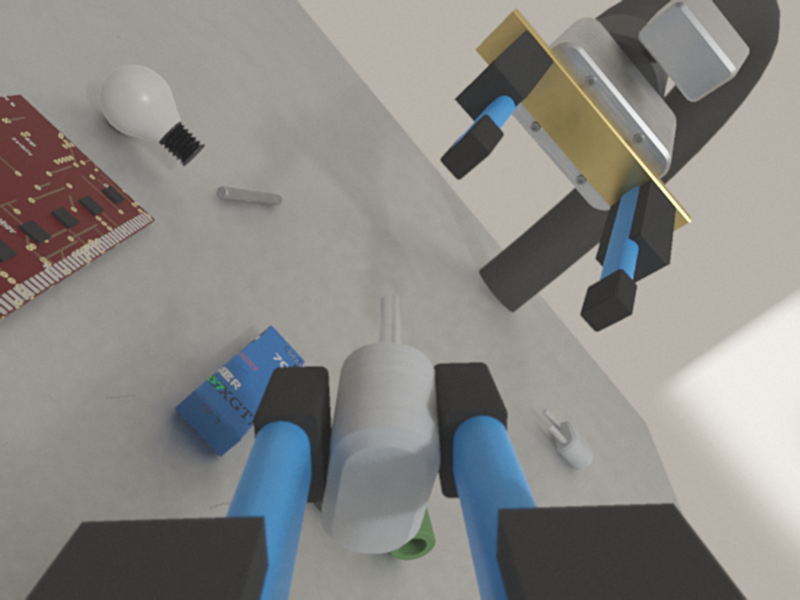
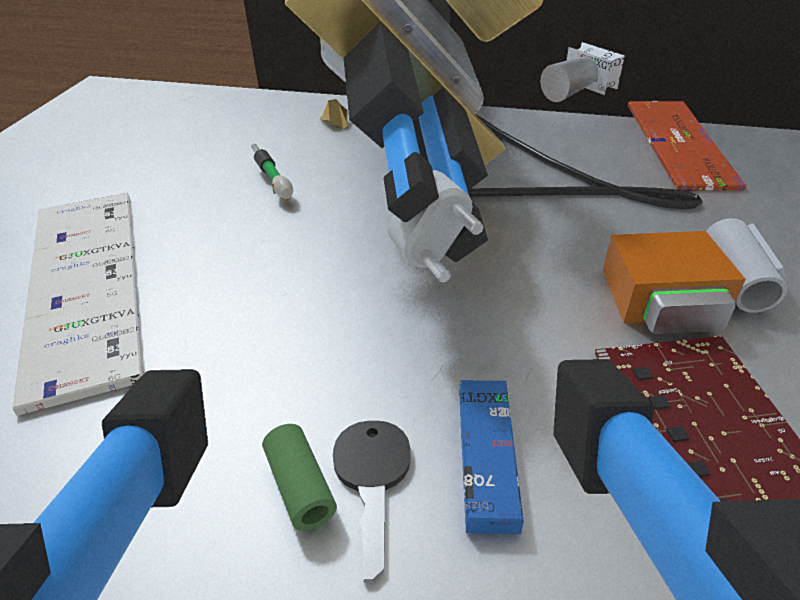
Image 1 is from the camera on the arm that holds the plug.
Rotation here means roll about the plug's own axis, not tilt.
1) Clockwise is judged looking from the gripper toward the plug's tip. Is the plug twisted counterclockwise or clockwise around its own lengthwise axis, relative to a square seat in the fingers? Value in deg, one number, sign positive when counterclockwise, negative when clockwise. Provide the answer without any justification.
-10

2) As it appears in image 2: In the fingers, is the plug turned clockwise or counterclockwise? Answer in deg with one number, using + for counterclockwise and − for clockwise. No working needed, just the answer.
+10
